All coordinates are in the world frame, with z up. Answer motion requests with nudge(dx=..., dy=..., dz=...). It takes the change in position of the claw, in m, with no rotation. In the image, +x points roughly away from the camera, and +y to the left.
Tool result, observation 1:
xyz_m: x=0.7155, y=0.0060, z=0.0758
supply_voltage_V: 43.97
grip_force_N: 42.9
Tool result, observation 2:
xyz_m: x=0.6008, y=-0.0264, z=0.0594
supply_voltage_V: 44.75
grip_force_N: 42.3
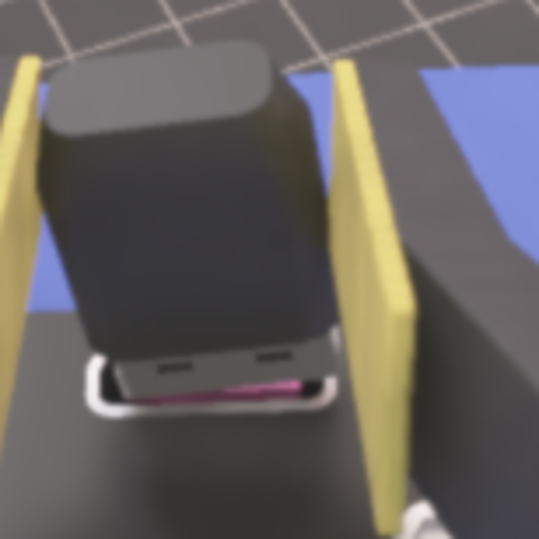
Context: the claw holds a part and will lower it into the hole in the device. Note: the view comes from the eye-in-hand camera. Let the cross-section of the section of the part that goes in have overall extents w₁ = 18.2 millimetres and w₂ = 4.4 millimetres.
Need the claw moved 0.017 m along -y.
nudge(dx=0.0000, dy=-0.0170, dz=0.0000)
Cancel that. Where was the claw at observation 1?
x=0.7155, y=0.0060, z=0.0758
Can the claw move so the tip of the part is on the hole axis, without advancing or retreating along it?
nudge(dx=0.0006, dy=0.0018, dz=0.0000)
